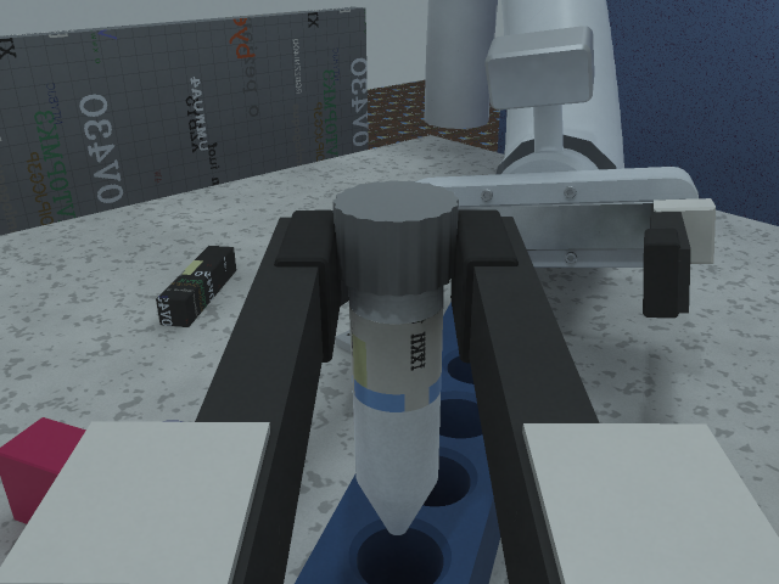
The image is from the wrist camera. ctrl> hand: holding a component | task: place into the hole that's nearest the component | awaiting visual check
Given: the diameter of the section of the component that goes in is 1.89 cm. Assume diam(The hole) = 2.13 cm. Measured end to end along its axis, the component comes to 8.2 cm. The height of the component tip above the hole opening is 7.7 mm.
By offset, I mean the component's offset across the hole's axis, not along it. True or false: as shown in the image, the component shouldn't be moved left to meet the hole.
True
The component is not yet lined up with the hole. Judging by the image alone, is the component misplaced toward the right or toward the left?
Toward the left
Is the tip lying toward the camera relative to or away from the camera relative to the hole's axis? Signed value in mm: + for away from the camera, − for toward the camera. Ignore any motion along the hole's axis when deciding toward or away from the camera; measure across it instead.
1
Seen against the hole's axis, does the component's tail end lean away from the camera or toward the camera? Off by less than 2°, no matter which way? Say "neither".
neither
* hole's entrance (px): (400, 553)
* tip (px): (397, 528)
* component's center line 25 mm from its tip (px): (396, 444)
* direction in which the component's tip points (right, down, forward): [0.01, 0.89, 0.45]
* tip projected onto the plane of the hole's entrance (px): (397, 551)
